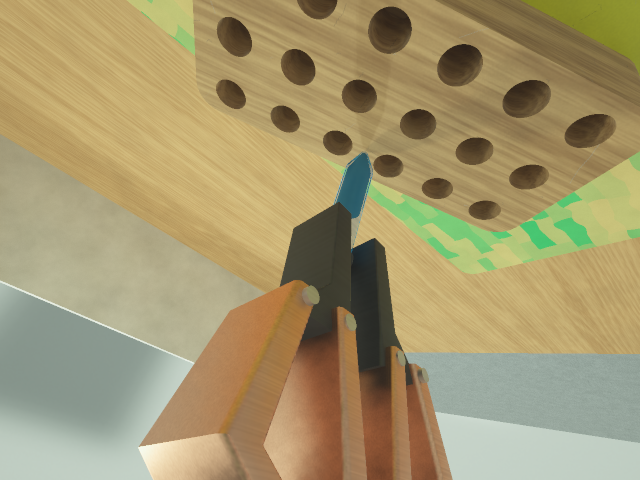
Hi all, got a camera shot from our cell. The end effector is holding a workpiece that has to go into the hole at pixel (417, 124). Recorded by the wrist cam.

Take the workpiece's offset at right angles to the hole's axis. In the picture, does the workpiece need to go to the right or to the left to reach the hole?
It needs to go to the right.

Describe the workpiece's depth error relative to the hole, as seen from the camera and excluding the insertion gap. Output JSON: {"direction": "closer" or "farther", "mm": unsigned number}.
{"direction": "farther", "mm": 20.4}

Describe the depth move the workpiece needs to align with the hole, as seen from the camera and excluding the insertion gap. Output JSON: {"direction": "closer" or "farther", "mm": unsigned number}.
{"direction": "closer", "mm": 20.4}

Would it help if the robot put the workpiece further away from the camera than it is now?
No
